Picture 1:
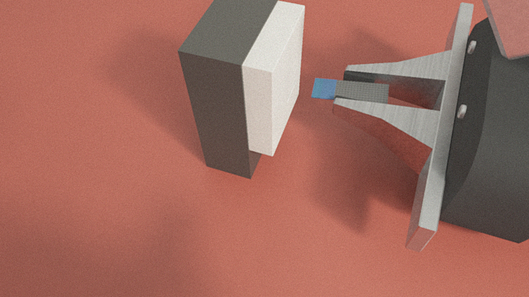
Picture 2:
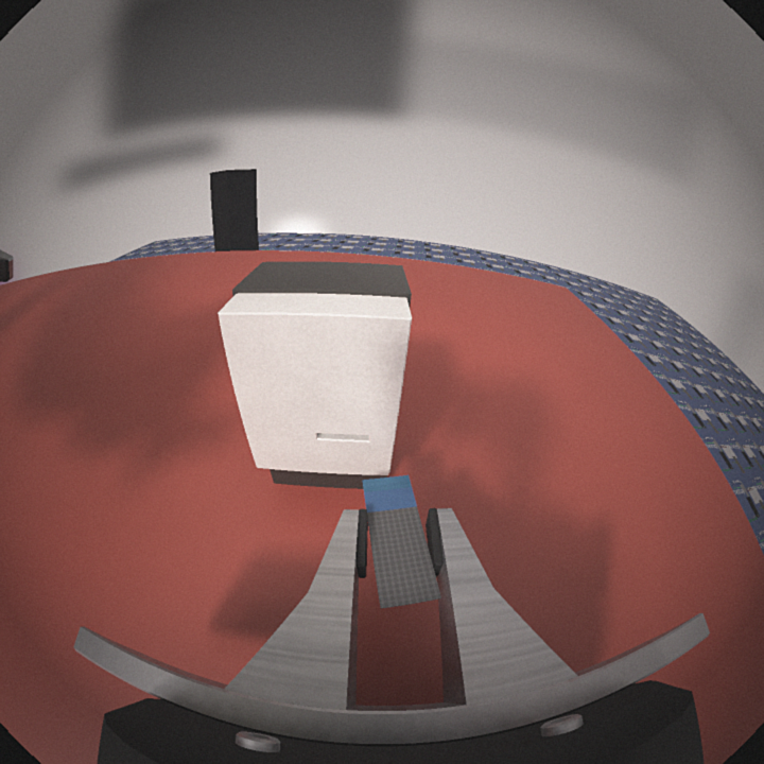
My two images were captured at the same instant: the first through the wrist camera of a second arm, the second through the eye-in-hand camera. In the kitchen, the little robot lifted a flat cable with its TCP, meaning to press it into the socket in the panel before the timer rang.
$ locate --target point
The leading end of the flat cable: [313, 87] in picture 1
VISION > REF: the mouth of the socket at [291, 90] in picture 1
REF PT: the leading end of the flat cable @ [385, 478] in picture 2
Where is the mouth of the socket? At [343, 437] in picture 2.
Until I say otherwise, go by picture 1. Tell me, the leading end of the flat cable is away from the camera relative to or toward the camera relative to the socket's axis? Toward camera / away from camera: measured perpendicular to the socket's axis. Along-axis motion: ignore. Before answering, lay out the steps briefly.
Picture 1: tip at [313, 87], socket at [291, 90]
Picture 2: tip at [385, 478], socket at [343, 437]
Let g be the gap along the axis, d the offset away from picture 1's camera, and s the offset downward in picture 1
s ≈ -3.1 mm
In picture 1 it looks 9.3 mm out along the axis: 0.98 g + 0.18 d = 9.3
In picture 2 it looks 11.5 mm across the axis (right is positive): 0.74 d - 0.67 s = 11.5
Solving: g = 7.2 mm, d = 12.7 mm
So: Away
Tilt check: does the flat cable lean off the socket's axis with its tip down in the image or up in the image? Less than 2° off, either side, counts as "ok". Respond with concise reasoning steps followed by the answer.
Tip at [313, 87]
30 mm back along its center line: [380, 93]
If it were straight, that would be at [378, 102]
The difference has a component of 9.3 px up in the image
At about 2.29 px/mm, that's 9.3 / 2.29 = 4.1 mm
Its back end leans asin(4.1 / 30) = 8° that way, so its tip points down in the image
So: Down
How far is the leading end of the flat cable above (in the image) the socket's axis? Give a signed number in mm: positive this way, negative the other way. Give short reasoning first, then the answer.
Tip at [313, 87], socket at [291, 90]
Gap along the axis ≈ 7.2 mm
Pushed straight in, it lands at [298, 84]
Its miss has a component of 7.0 px up in the image
Scale that way ≈ 2.25 px/mm
Offset = 7.0 / 2.25 = 3.1 mm
So: 3.1
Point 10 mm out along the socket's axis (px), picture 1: [314, 95]
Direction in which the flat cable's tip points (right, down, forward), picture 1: [-0.97, -0.13, 0.22]
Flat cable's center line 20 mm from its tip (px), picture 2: [399, 547]
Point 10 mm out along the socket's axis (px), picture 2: [340, 469]
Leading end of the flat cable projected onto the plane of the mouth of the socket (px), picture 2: [384, 456]
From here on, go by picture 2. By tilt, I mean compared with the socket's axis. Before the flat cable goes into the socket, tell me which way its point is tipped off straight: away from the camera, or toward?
Away
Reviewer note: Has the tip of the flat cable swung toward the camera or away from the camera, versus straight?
The tip has swung 5° away from the camera.
